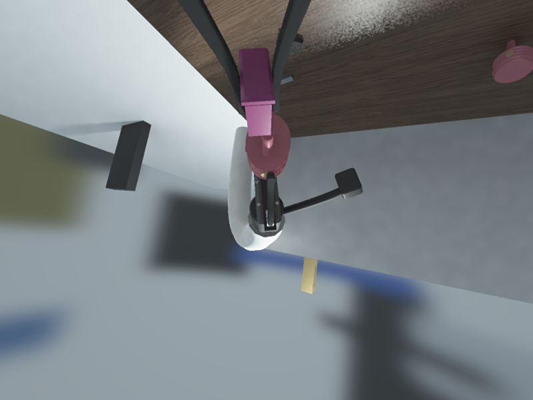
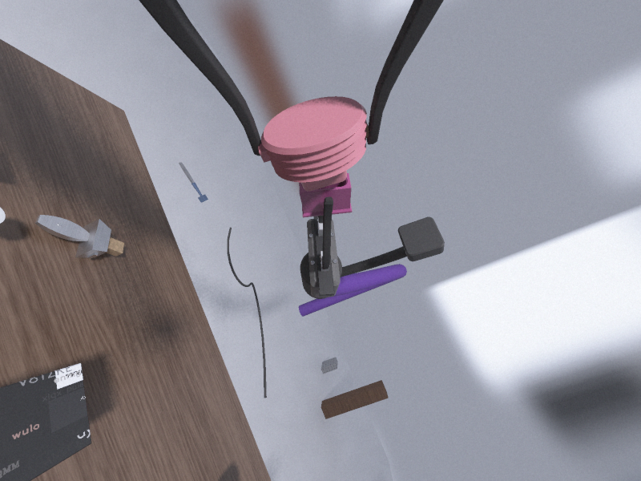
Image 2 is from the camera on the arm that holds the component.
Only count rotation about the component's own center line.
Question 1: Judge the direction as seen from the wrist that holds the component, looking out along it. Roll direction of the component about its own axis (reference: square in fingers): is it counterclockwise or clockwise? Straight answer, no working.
counterclockwise
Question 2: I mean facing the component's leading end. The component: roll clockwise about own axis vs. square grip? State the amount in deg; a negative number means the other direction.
9
